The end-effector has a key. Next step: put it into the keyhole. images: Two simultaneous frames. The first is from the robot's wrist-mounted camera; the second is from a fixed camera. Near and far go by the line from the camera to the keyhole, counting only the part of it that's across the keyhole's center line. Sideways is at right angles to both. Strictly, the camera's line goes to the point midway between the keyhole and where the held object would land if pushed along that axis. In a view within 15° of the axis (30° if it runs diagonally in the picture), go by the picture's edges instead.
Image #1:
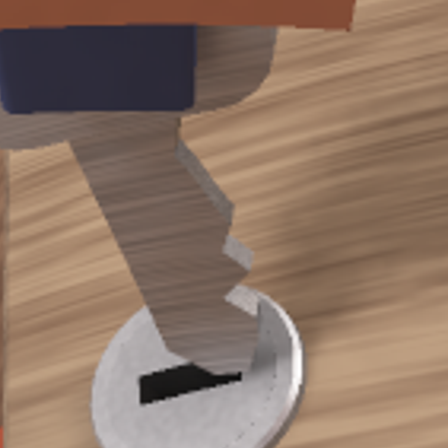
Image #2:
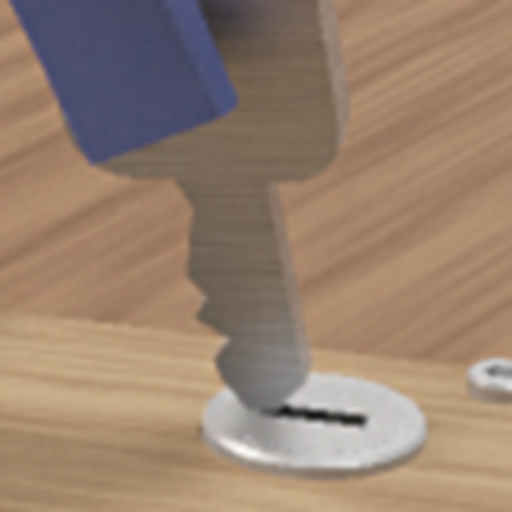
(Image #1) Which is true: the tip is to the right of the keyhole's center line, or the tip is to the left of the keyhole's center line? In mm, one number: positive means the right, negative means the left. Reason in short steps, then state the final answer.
Tip at (234, 362), keyhole at (189, 378)
Gap along the axis ≈ 0.7 mm
Pushed straight in, it lands at (238, 366)
Its miss has a component of 42.8 px to the right
Scale that way ≈ 13.38 px/mm
Offset = 42.8 / 13.38 = 3.2 mm
So: 3.2
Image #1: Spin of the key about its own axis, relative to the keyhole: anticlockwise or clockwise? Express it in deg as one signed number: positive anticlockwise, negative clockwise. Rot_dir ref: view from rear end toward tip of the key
-3
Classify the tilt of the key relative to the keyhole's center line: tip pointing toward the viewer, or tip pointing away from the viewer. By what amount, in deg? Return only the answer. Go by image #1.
Toward, 12°
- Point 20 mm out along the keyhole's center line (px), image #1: (46, 248)
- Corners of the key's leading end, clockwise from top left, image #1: (220, 354), (251, 350), (248, 371), (217, 375)
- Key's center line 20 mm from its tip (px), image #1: (141, 142)
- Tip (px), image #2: (265, 401)
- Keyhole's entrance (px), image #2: (314, 415)
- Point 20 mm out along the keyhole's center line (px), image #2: (328, 165)
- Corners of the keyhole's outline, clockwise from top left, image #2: (265, 402), (370, 415), (364, 429), (258, 415)
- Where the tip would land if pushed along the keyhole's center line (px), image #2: (265, 409)
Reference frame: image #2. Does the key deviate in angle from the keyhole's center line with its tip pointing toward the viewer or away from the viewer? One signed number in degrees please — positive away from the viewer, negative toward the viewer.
18
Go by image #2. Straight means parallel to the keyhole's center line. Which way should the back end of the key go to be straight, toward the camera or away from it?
Away from the camera, by 18°.
